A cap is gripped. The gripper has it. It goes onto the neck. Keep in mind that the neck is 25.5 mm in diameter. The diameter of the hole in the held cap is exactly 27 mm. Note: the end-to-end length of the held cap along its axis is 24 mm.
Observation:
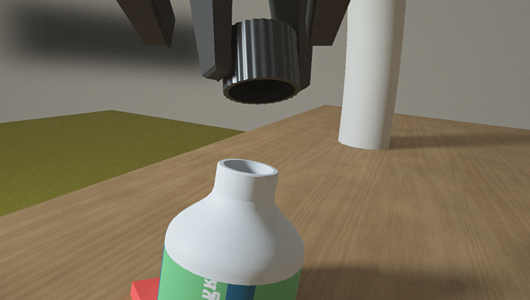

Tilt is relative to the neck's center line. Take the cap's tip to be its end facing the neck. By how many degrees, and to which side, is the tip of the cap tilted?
12° to the right

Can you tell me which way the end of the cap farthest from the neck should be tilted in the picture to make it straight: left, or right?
Right

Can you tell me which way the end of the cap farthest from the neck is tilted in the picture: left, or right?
Left

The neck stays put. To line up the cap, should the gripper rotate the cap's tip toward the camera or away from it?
Rotate the tip 22° away from the camera.

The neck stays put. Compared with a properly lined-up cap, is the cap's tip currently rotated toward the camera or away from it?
The tip is rotated 22° toward the camera.
